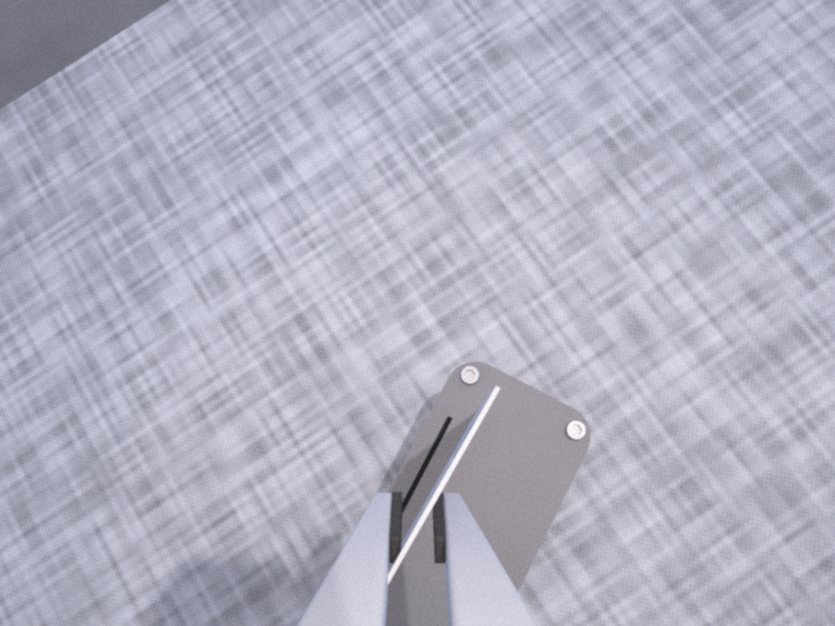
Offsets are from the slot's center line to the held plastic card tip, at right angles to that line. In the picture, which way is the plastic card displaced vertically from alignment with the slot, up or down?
Up
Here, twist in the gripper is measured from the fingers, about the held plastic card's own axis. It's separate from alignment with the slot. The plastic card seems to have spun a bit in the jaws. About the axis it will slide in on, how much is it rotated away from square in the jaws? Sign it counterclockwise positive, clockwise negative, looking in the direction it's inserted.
-31°
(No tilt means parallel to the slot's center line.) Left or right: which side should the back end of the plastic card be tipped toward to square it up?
Left
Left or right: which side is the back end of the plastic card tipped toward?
Right
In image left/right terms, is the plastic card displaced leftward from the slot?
No
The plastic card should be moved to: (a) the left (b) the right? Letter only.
a
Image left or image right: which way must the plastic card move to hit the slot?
Image left
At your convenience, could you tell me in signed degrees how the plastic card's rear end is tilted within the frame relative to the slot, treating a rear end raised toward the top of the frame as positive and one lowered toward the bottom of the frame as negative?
-2°
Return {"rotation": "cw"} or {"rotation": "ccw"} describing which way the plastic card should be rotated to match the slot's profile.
{"rotation": "ccw"}
